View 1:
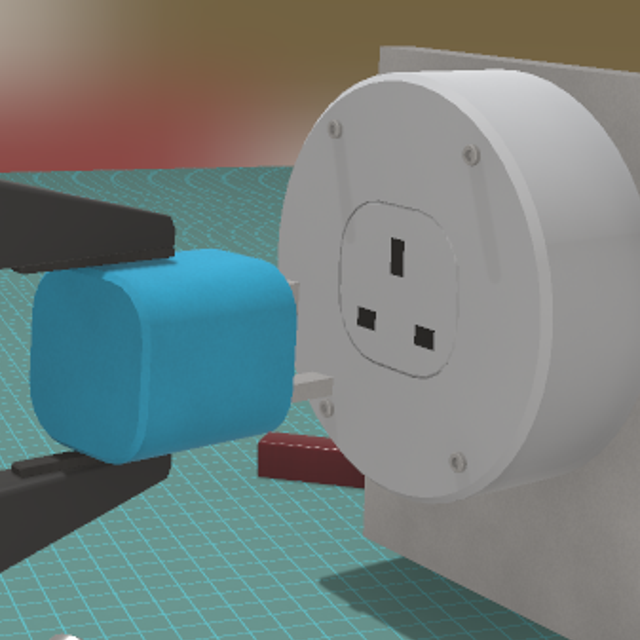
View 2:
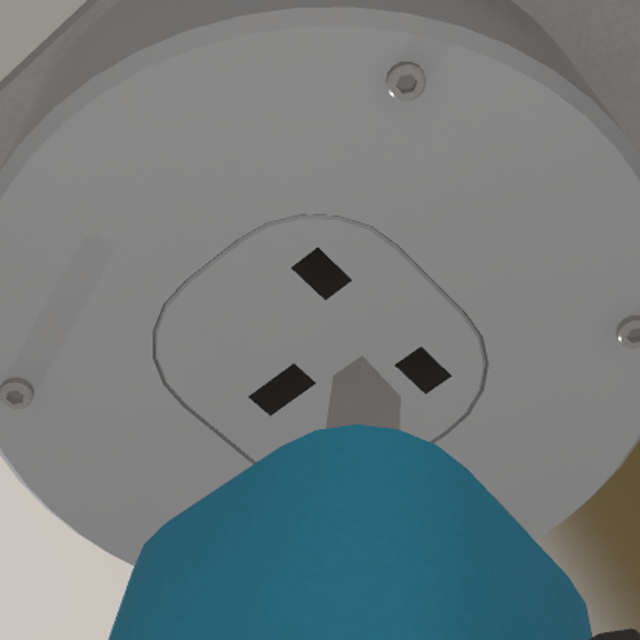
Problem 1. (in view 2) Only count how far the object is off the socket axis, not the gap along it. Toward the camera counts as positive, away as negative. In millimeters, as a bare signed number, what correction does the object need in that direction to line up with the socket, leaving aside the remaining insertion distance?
-5.3

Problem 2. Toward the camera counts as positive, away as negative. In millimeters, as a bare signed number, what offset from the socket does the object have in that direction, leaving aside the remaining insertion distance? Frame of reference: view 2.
5.3

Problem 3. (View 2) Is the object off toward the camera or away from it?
toward

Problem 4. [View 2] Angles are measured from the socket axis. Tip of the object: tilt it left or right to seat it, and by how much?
Left by 7°

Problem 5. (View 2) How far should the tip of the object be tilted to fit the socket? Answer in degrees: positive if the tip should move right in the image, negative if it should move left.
-7°

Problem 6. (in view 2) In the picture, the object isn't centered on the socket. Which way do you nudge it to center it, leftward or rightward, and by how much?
Leftward, 3.6 mm

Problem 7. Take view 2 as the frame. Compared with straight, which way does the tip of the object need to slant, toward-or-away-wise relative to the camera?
Toward the camera

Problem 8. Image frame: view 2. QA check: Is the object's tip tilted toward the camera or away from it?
The tip is tilted 6° away from the camera.
